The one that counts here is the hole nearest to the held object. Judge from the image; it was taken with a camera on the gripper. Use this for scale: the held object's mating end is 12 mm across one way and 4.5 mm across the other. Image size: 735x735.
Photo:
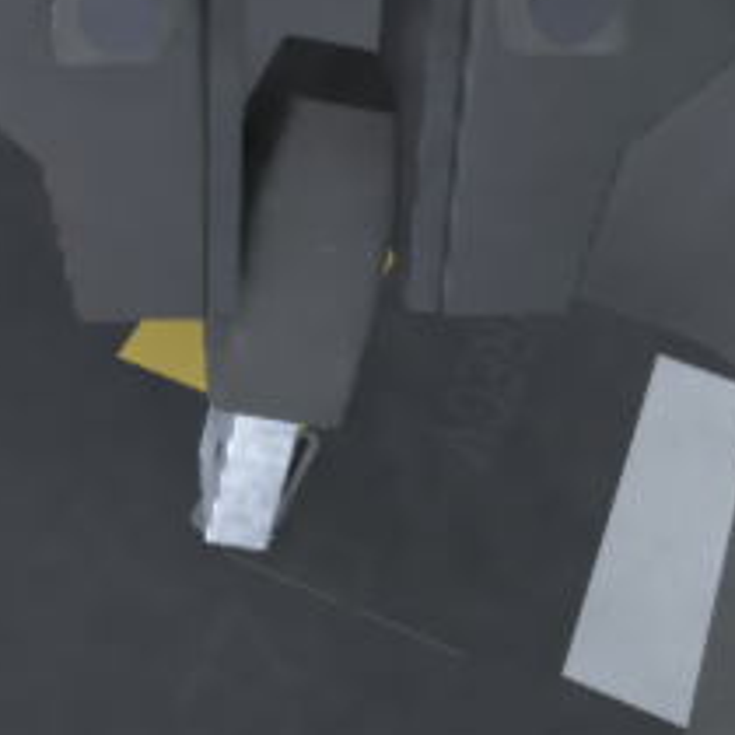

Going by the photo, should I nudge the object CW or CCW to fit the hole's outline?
Nudge it 22° CW.
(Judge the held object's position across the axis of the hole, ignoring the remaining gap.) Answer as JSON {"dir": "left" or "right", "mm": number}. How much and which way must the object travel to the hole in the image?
{"dir": "right", "mm": 1.5}
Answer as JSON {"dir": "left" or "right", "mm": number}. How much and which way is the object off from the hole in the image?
{"dir": "left", "mm": 1.5}
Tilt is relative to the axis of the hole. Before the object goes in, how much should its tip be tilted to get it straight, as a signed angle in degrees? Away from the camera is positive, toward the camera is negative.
+15°
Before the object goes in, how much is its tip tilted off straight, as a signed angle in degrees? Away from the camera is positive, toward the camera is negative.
-15°
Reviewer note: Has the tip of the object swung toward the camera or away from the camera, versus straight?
The tip has swung 15° toward the camera.
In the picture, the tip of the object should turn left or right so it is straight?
right
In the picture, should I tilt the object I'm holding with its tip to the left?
No
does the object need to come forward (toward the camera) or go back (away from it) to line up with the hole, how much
back, 5.1 mm
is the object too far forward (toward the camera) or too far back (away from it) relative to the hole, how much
too far forward, 5.1 mm
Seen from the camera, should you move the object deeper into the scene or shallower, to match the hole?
Deeper
